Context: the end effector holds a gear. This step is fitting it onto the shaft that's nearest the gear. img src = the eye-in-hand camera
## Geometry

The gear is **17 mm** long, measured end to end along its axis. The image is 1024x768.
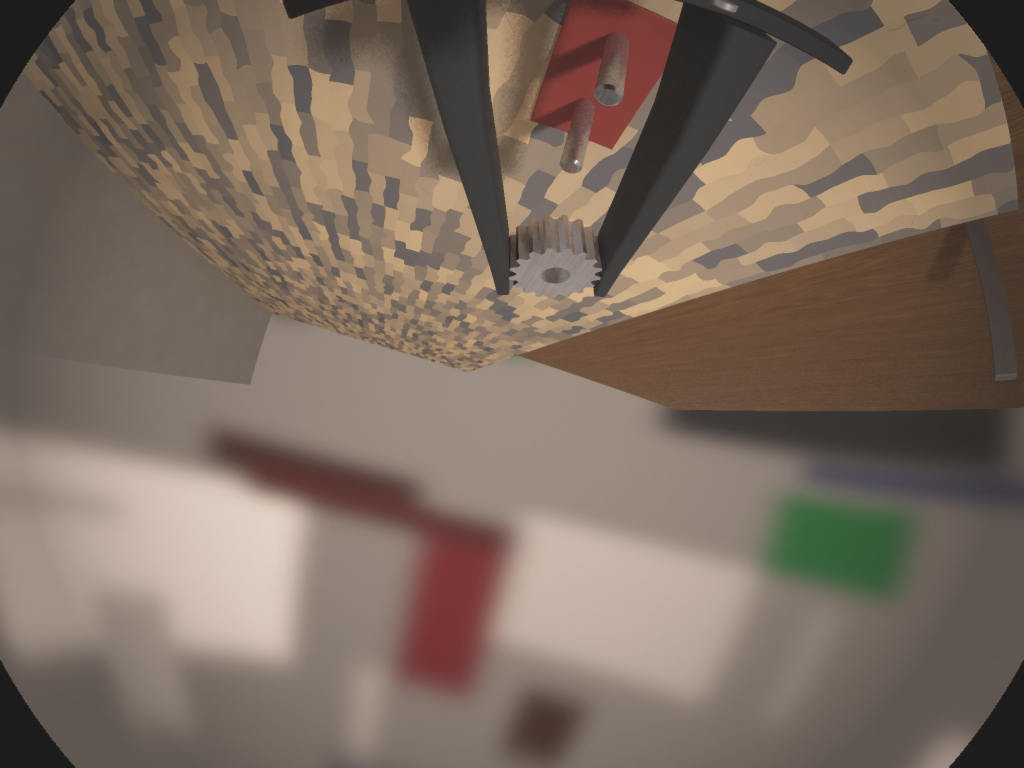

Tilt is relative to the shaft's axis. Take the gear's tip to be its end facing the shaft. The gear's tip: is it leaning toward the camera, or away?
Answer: away

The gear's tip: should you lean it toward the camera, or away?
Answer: toward

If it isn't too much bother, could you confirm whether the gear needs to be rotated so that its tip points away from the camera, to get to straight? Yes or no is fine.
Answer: No

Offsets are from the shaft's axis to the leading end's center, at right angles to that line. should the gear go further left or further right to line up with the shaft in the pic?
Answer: further left

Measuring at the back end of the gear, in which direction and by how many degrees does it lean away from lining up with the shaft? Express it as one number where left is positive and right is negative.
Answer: -13.9°

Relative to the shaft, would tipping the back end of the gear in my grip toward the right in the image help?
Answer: No

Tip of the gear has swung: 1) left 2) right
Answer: 1

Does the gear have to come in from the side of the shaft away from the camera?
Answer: No
